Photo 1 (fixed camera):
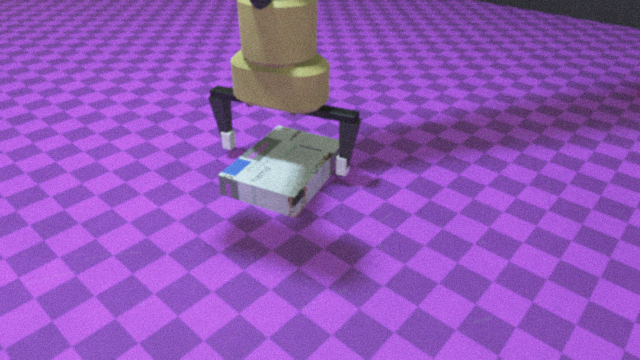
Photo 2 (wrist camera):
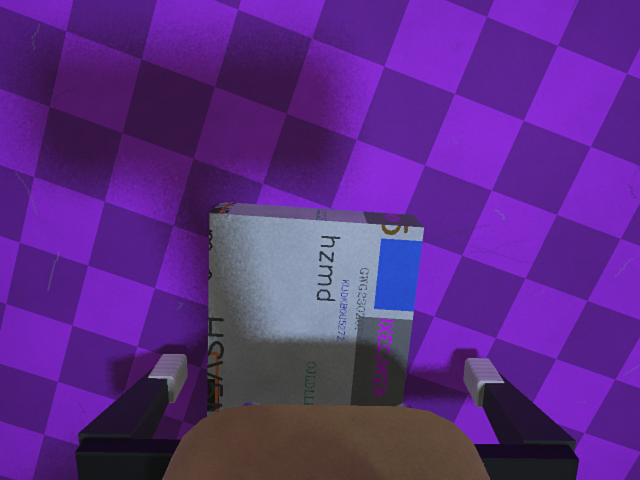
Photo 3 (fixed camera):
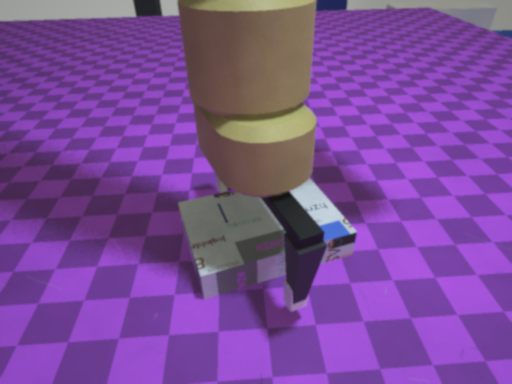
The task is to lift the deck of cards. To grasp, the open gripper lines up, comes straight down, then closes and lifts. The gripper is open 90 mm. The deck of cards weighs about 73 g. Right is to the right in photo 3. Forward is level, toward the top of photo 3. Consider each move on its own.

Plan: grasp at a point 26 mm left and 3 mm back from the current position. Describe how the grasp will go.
It's held firmly, and lifts cleanly.

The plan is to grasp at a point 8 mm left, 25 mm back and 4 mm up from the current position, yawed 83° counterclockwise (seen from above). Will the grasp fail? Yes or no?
Yes

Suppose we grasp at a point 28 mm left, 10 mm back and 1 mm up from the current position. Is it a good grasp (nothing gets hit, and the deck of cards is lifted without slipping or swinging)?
Yes

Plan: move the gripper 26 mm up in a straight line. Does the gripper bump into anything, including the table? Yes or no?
No

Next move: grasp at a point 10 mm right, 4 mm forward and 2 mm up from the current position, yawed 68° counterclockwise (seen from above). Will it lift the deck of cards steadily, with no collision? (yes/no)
no

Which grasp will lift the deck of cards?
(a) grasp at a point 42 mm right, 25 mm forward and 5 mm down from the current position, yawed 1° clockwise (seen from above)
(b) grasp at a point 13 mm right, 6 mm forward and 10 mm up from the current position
(a)

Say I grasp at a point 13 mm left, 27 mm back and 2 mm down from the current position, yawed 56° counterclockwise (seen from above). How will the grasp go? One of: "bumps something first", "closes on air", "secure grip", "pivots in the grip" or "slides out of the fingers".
slides out of the fingers

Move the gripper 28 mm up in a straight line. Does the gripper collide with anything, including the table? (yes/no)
no

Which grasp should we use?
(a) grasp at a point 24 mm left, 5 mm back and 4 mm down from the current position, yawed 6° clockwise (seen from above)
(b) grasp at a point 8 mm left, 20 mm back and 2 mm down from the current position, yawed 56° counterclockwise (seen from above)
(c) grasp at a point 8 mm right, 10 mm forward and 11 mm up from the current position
(a)

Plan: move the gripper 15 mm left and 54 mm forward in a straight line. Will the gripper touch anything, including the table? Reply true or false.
true

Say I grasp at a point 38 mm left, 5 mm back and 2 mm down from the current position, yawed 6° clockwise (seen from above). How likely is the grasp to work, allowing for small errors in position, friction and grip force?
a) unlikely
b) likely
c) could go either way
c

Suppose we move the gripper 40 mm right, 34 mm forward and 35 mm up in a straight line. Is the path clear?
Yes.
